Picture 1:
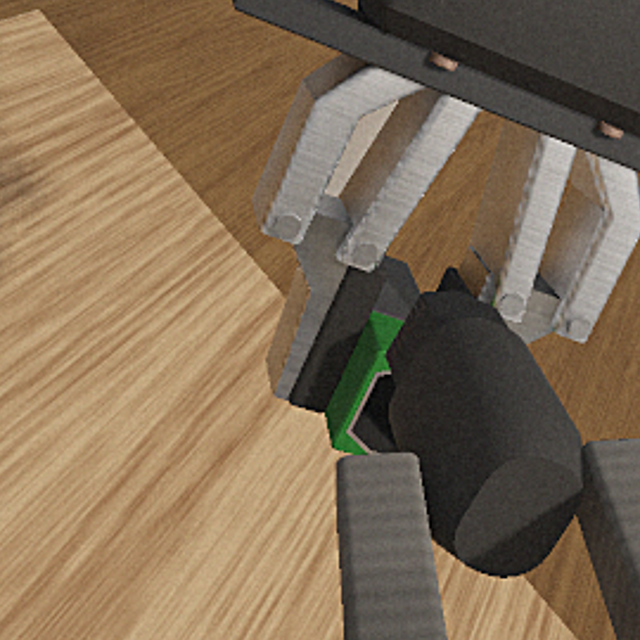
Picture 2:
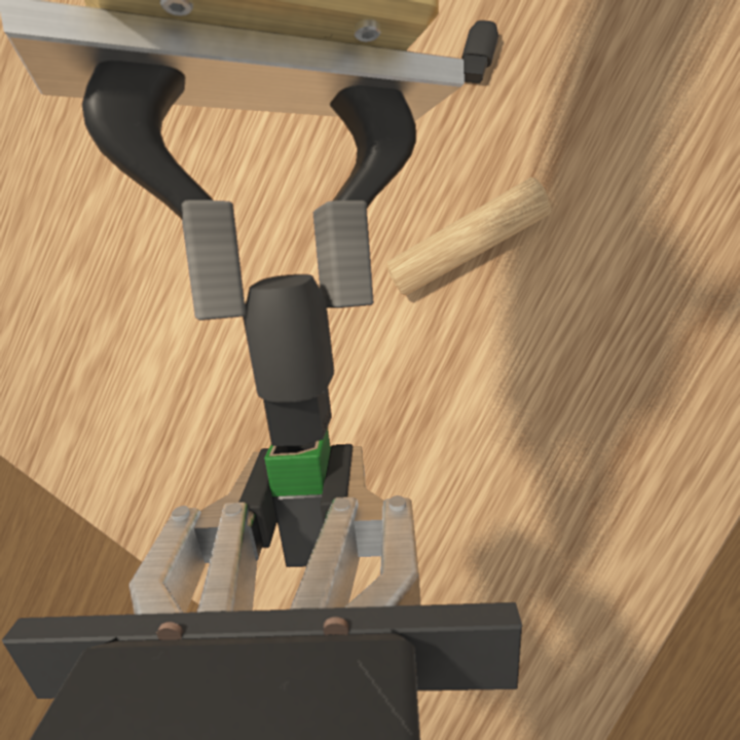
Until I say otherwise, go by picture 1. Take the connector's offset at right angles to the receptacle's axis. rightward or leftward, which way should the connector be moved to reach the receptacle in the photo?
leftward
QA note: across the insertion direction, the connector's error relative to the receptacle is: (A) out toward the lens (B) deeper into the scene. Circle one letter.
A
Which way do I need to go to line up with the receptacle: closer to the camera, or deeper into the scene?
Deeper into the scene.
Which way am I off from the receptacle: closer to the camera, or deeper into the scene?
Closer to the camera.
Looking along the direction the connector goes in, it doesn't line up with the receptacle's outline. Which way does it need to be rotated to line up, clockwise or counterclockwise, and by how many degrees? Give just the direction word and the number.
counterclockwise 4.5
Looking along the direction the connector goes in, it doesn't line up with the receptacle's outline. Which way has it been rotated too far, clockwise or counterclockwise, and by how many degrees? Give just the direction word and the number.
clockwise 4.5
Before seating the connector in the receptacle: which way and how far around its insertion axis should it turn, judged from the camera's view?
counterclockwise 4.5°
